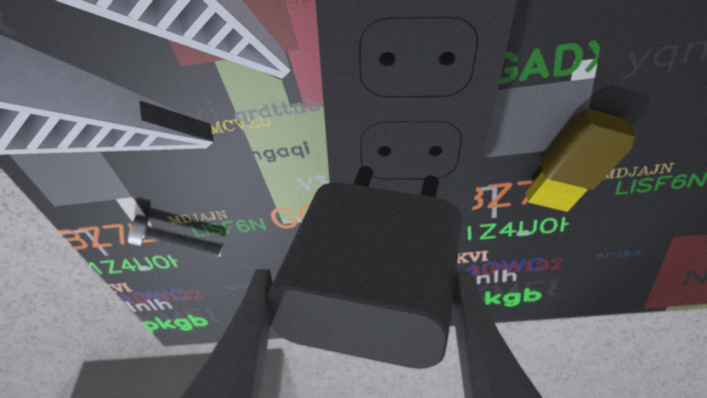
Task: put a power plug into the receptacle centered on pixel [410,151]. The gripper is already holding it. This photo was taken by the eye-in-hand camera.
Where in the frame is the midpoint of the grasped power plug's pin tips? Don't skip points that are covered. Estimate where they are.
[398, 175]
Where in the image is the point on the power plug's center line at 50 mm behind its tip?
[360, 308]
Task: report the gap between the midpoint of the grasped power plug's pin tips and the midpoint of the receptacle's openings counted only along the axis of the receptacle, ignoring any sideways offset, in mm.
39 mm
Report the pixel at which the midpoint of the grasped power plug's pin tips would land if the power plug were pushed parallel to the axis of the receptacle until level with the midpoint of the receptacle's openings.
[394, 93]
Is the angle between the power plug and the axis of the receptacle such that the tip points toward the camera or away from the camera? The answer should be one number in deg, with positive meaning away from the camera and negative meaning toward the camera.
10
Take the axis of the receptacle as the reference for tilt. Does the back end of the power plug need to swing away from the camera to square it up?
Yes
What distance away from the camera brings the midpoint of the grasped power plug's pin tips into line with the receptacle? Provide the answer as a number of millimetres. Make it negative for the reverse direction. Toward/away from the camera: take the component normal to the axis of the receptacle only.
27
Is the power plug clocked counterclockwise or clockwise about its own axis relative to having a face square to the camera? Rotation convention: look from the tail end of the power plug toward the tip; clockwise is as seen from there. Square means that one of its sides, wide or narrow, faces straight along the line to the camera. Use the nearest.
counterclockwise
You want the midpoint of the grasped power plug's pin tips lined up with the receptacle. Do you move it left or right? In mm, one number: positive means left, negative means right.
-4
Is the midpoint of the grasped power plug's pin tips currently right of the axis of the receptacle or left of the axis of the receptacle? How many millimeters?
left, 4 mm
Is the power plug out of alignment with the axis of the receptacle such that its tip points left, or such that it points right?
right
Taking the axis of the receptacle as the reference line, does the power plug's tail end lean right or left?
left
